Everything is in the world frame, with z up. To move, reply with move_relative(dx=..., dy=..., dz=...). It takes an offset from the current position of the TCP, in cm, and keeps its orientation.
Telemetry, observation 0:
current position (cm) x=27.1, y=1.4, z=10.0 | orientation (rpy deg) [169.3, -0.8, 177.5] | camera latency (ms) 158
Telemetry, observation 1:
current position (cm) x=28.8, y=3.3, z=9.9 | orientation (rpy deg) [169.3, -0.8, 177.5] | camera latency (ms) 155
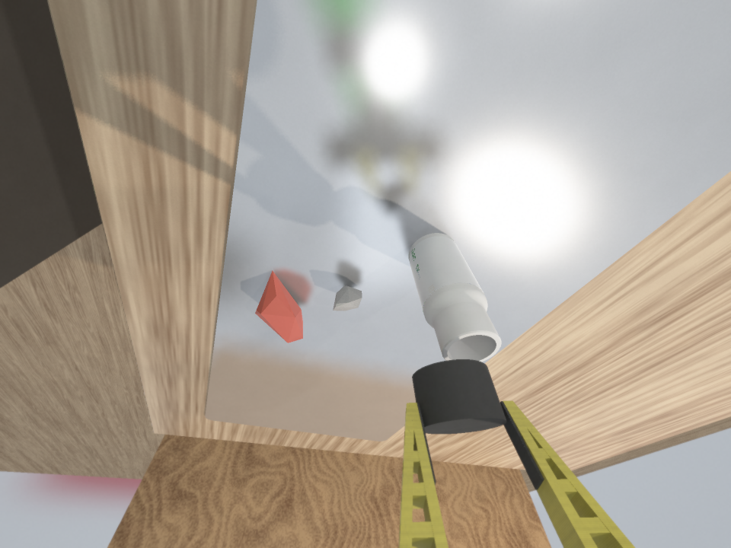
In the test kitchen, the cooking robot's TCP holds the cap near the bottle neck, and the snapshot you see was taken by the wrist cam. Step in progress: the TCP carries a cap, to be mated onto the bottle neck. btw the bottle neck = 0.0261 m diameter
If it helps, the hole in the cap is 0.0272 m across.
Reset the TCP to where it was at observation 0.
move_relative(dx=-1.7, dy=-1.9, dz=0.1)
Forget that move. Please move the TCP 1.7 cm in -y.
move_relative(dx=0.0, dy=-1.7, dz=0.0)
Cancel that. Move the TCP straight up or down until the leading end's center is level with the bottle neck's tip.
move_relative(dx=0.0, dy=0.0, dz=-1.1)
